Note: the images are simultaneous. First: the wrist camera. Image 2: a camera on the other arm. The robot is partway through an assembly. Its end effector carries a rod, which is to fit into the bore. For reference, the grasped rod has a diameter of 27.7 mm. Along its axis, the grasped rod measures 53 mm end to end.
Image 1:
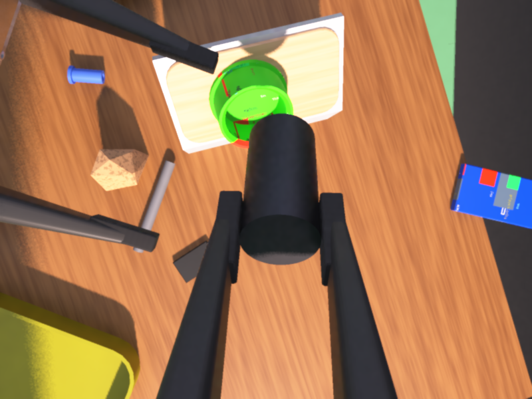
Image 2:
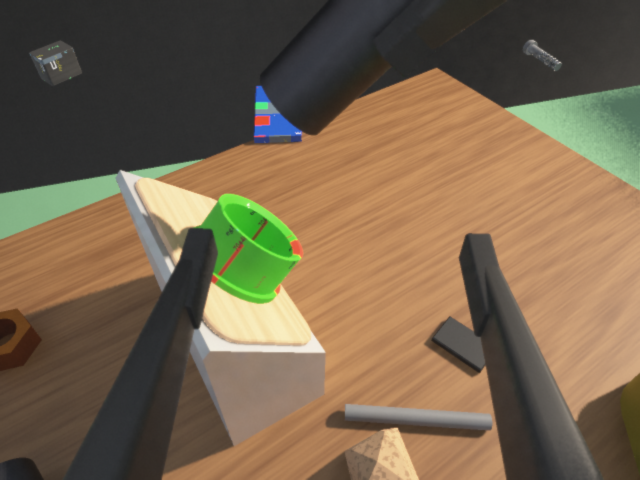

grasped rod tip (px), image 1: (282, 140)
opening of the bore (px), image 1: (256, 118)
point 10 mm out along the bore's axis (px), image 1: (261, 130)
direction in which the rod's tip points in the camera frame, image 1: [0.04, -0.73, 0.68]
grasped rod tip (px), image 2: (291, 103)
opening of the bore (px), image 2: (262, 226)
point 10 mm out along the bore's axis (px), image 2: (276, 207)
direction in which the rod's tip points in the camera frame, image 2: [-0.70, 0.54, 0.46]
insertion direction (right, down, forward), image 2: [-0.60, 0.74, 0.29]
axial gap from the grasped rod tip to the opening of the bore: 47.3 mm
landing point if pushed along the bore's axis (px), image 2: (216, 208)
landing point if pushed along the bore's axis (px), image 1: (256, 80)
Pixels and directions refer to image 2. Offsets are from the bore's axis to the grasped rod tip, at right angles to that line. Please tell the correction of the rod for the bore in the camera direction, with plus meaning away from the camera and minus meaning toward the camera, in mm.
+13.6 mm
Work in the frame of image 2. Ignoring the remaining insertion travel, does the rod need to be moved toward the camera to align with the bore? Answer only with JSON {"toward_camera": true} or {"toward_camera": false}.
{"toward_camera": false}
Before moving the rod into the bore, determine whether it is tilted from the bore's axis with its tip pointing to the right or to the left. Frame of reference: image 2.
left
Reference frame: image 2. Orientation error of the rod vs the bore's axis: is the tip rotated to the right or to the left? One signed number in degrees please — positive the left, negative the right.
10
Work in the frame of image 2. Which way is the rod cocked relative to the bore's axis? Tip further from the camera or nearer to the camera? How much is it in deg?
13 deg further
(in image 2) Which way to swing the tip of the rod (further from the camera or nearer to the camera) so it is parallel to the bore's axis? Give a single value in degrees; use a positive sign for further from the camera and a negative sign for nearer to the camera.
-13
